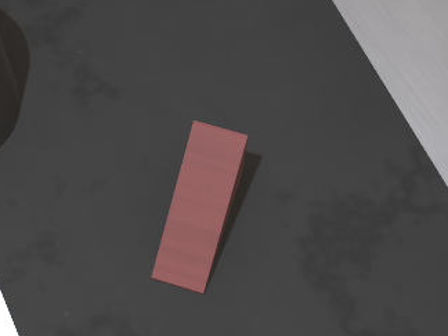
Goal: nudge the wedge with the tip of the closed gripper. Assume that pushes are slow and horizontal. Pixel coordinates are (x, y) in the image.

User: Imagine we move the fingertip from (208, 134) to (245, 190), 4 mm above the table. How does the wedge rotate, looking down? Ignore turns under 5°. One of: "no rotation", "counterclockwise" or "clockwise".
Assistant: clockwise
